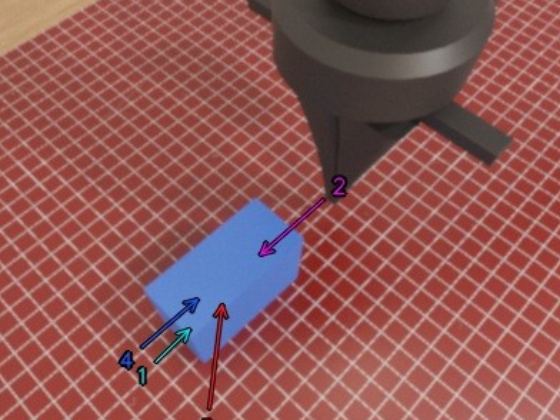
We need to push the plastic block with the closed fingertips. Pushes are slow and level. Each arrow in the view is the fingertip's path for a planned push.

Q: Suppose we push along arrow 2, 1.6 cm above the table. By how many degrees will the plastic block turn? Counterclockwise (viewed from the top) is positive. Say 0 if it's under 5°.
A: 0
